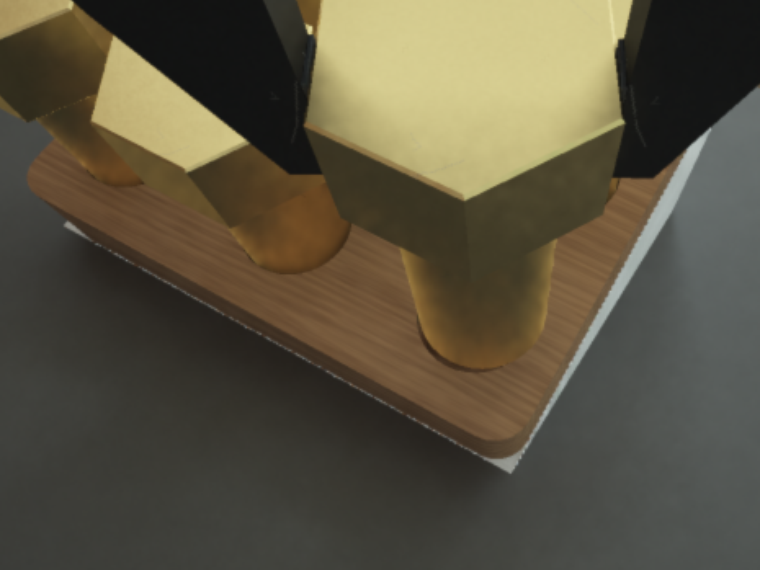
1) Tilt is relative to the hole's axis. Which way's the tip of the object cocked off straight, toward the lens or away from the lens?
Toward
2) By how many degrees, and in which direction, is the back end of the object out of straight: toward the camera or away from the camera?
3°, away from the camera
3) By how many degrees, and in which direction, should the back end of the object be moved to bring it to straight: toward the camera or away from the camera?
3°, toward the camera
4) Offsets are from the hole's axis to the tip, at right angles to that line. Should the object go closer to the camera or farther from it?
Farther
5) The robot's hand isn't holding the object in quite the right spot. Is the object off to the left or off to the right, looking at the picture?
It's off to the right.
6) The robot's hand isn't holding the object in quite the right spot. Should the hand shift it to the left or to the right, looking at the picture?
It should shift it to the left.
